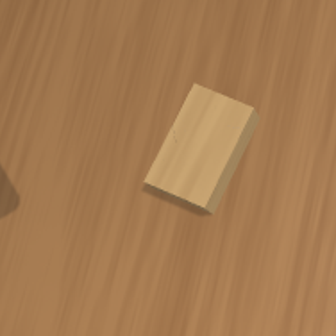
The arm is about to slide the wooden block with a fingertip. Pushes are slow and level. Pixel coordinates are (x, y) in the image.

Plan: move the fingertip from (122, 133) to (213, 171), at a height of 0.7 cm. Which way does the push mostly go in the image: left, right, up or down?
right

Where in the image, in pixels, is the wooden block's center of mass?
(203, 149)

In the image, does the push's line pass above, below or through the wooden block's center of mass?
Below it

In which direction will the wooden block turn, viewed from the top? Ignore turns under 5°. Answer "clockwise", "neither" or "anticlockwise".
anticlockwise
